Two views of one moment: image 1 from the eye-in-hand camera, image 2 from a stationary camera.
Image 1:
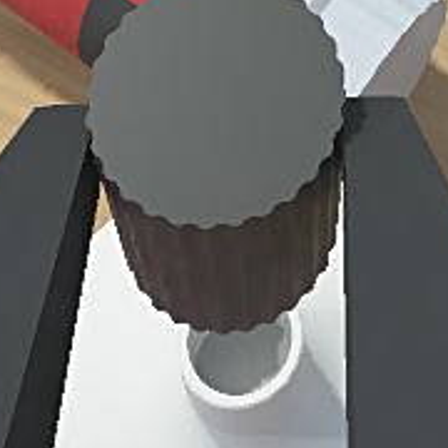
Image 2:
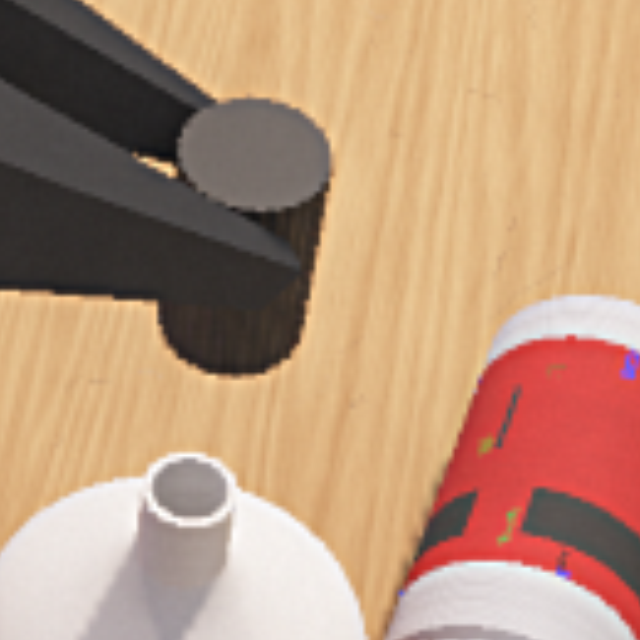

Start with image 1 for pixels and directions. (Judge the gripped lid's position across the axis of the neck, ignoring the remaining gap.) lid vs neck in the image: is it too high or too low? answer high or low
high
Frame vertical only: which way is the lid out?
Toward the top
